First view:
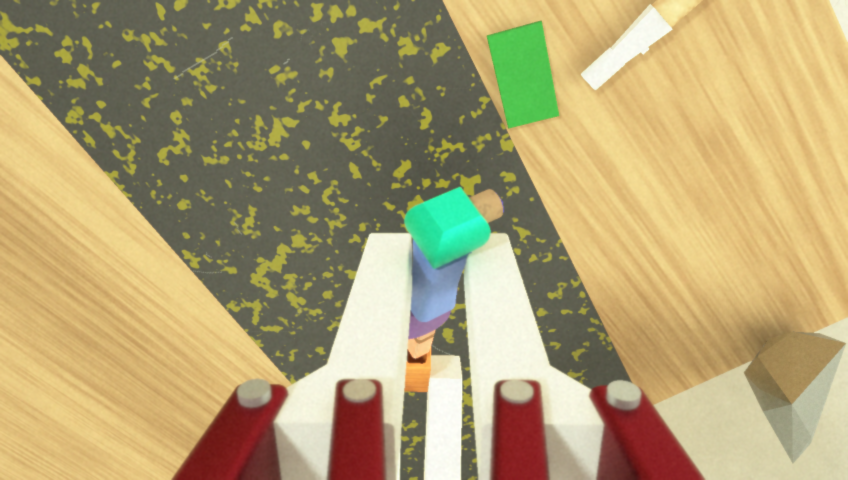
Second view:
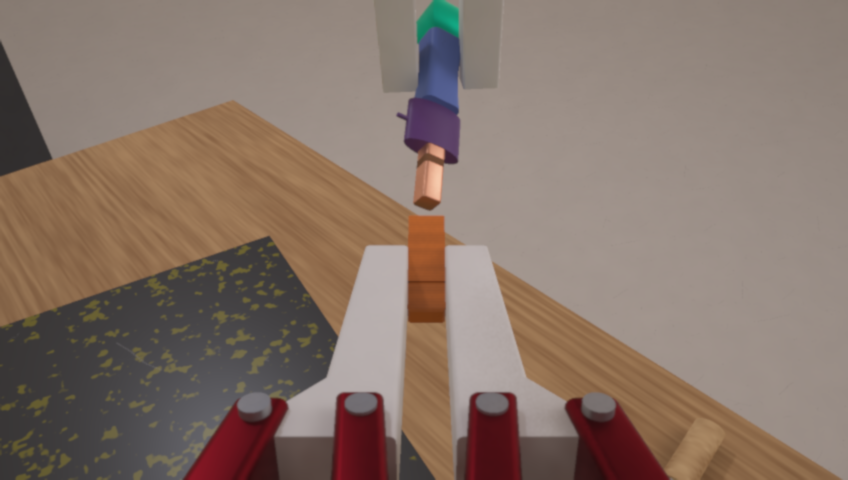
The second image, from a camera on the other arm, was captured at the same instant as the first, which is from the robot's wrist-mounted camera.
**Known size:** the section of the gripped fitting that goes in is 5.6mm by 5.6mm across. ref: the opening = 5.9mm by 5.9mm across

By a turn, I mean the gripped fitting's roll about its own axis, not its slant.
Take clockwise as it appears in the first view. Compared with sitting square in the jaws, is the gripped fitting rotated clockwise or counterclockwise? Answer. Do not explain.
counterclockwise
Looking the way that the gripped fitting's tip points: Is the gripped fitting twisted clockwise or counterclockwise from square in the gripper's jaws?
counterclockwise
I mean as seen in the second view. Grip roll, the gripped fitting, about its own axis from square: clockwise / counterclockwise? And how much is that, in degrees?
clockwise, 32 deg
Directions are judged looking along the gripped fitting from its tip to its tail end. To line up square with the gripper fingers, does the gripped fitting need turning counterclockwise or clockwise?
counterclockwise
